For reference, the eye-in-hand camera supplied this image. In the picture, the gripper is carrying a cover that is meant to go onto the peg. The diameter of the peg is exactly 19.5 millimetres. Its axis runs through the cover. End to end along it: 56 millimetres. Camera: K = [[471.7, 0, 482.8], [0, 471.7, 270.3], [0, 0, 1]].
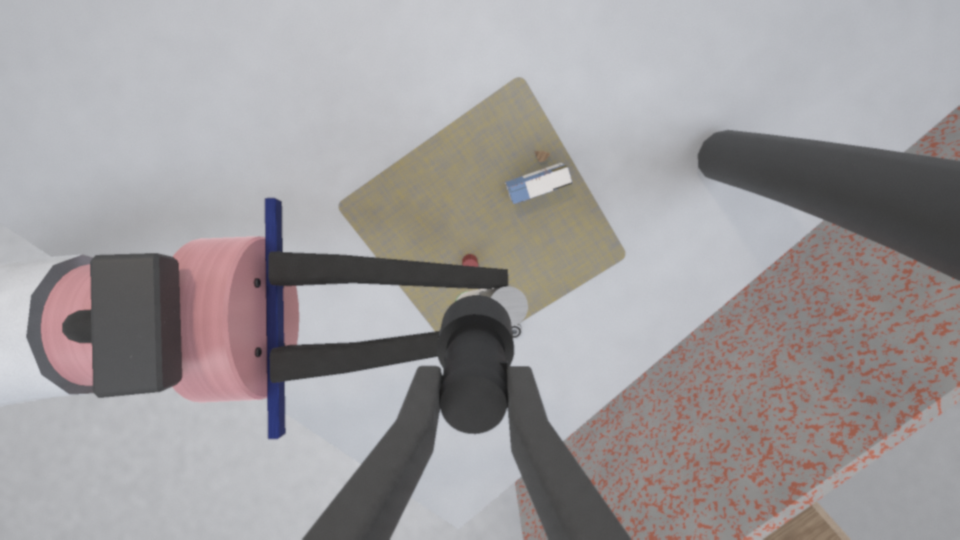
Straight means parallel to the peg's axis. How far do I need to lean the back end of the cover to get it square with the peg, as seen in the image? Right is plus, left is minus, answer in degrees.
10°

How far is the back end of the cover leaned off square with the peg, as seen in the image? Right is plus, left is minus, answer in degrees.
-10°

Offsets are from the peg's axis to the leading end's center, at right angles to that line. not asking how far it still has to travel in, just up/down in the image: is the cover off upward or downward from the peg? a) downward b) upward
a

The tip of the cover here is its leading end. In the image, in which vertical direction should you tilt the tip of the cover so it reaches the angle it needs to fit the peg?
Down

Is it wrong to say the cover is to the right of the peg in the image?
Yes

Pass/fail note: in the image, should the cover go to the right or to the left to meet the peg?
To the right

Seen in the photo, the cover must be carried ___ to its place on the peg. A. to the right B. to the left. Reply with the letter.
A
